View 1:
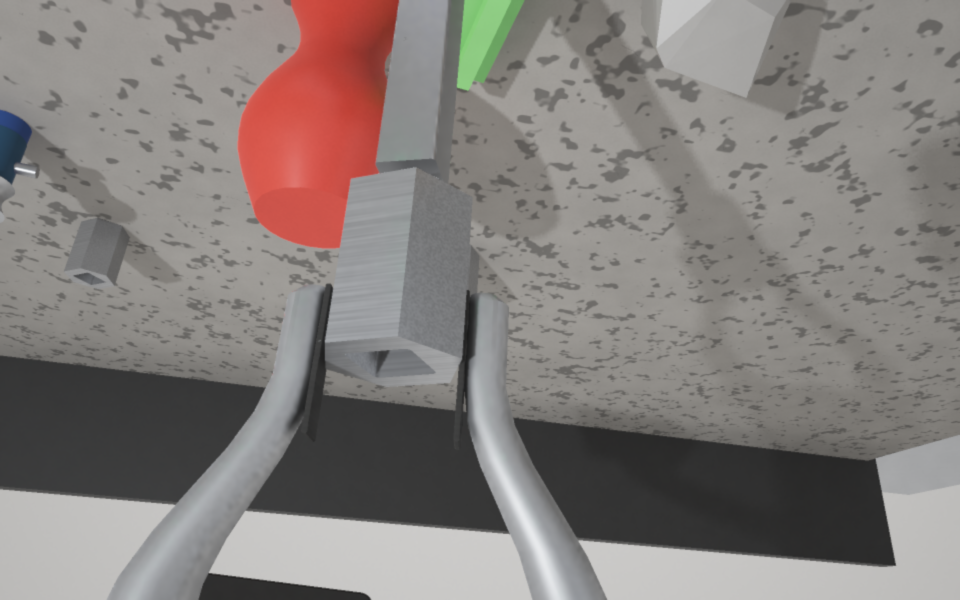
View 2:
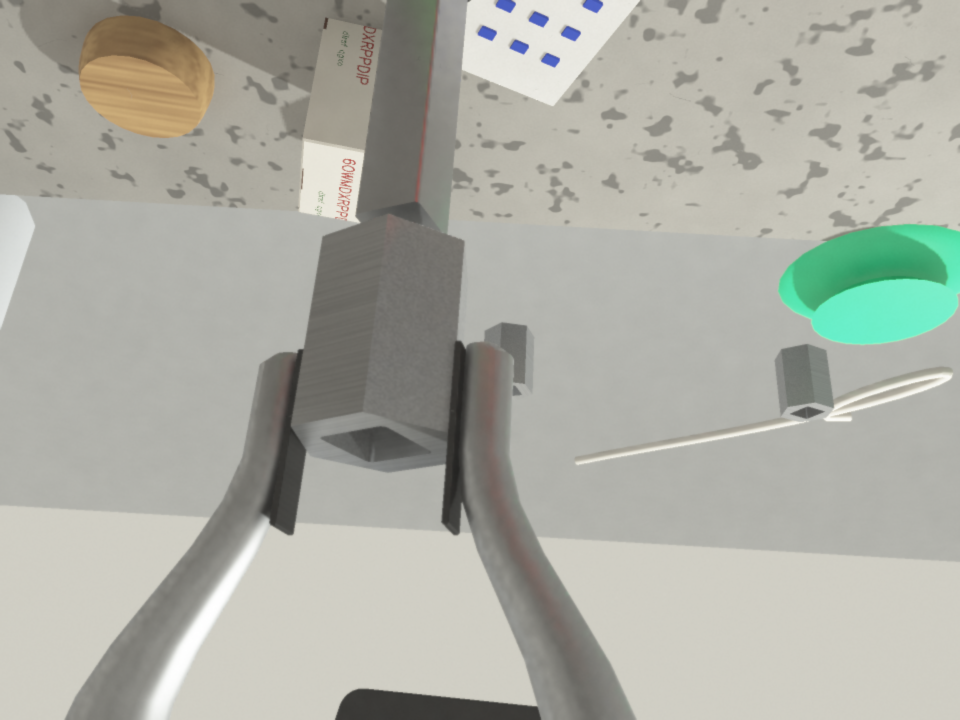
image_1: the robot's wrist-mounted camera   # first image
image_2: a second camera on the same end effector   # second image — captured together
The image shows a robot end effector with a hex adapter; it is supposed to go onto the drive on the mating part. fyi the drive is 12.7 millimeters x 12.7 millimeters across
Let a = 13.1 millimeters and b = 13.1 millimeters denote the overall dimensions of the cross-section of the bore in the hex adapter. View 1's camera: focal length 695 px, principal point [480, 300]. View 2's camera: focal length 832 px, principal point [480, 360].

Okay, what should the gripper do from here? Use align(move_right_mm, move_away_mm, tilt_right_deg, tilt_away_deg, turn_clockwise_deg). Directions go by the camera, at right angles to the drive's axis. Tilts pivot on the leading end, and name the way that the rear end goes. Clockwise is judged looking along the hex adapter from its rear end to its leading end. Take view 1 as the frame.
align(0.0, 0.0, 0, 0, 9)
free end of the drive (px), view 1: [412, 178]
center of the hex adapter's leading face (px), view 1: [409, 205]
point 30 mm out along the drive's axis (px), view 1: [397, 308]
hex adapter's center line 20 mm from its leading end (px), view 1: [399, 293]
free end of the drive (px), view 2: [401, 228]
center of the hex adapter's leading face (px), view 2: [398, 259]
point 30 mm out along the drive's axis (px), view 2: [384, 380]
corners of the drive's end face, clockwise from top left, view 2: [353, 214], [417, 200], [448, 240], [387, 252]
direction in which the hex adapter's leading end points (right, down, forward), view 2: [0.06, -0.90, 0.43]
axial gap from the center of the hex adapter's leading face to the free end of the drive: 6.6 mm
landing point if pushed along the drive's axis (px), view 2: [401, 227]
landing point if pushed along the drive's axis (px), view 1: [412, 179]
